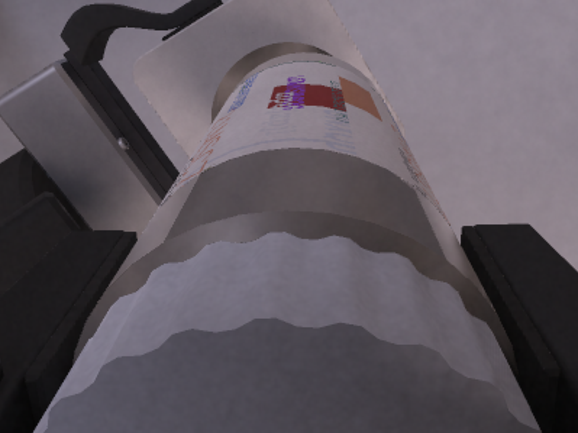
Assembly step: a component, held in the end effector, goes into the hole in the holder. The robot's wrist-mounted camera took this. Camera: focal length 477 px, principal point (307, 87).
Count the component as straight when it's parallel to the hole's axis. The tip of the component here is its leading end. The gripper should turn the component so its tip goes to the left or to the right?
So the tip goes to the left.
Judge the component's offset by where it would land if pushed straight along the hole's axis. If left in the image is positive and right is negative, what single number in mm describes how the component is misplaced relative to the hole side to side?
-2 mm
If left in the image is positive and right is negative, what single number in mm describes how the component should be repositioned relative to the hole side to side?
+2 mm
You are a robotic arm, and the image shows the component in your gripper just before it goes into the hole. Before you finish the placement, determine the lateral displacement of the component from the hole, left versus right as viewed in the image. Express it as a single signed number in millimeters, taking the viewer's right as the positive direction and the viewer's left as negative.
+2 mm
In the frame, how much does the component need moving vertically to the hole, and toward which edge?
2 mm, toward the bottom edge
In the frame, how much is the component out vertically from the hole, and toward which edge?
2 mm, toward the top edge
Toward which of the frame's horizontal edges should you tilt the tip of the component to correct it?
Toward the bottom edge
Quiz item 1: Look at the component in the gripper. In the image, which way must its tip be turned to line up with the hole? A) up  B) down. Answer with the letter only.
B
